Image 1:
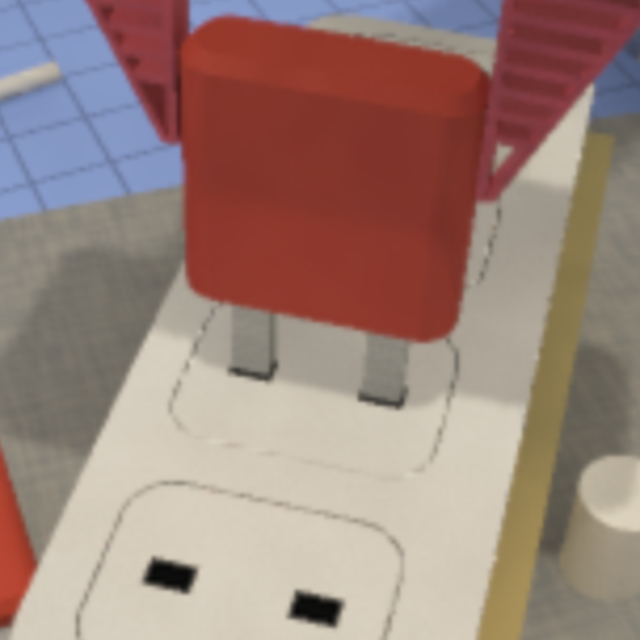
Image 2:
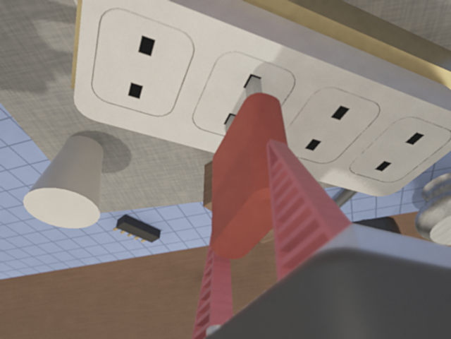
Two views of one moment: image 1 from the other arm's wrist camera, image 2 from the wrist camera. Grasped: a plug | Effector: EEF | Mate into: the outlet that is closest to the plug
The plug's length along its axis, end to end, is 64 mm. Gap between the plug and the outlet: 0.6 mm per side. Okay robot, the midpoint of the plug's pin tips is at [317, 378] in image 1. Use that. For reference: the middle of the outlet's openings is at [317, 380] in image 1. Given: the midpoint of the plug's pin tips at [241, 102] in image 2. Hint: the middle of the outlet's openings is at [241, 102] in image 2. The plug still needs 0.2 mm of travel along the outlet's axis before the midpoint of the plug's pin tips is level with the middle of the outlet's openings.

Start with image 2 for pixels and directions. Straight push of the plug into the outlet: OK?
Yes. It's lined up and straight, so push it straight in.
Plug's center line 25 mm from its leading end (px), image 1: [324, 266]
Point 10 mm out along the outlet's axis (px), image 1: [319, 338]
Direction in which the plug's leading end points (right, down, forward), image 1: [-0.08, 0.65, 0.75]
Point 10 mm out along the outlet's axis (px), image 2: [242, 117]
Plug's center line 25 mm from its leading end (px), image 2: [244, 144]
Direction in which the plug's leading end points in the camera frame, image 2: [-0.01, -0.77, 0.64]
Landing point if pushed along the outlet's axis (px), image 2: [241, 102]
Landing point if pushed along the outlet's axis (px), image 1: [317, 379]
